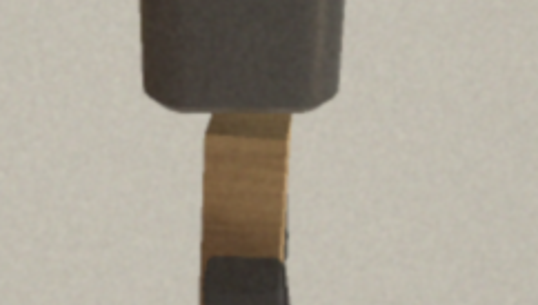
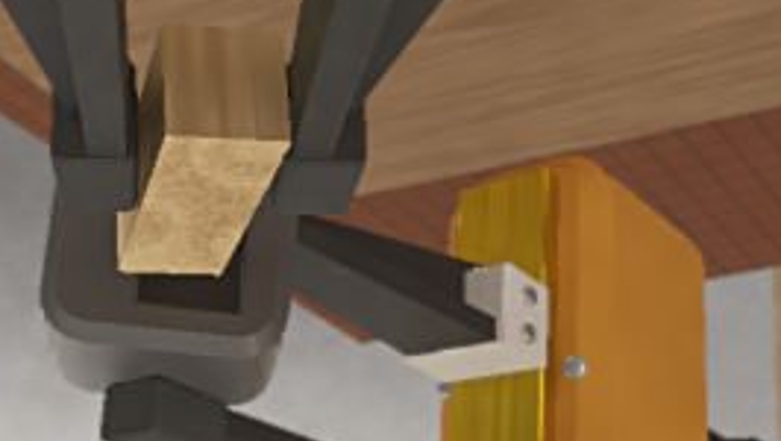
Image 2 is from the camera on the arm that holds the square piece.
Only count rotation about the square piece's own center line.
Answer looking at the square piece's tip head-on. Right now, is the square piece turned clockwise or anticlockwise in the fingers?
clockwise
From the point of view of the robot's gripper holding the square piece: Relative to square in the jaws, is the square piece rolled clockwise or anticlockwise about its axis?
anticlockwise
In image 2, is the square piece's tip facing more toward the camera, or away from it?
away
